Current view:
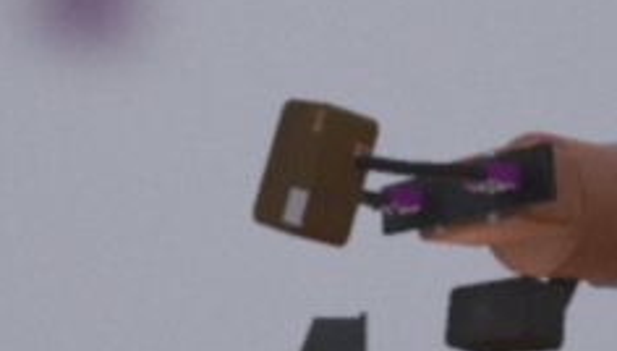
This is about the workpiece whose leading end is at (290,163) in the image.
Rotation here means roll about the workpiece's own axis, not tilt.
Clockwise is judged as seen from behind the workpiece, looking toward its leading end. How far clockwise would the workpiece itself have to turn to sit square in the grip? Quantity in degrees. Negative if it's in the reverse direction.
18.1
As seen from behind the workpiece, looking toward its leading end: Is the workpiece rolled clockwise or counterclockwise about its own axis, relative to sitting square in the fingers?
Counterclockwise
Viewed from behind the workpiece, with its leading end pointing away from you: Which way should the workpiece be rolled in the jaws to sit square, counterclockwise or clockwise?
Clockwise
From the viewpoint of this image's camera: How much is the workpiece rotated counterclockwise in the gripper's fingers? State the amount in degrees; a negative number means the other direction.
-18.1
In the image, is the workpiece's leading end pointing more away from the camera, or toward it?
Toward
